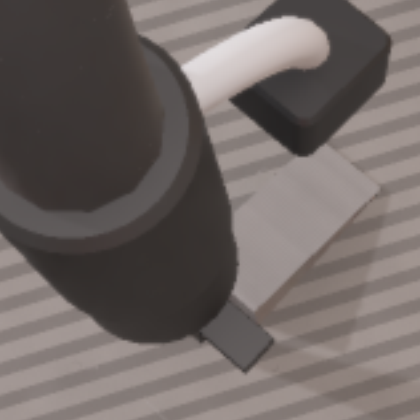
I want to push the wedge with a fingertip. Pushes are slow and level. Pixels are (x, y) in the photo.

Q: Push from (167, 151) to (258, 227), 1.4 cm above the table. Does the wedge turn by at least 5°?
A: No.
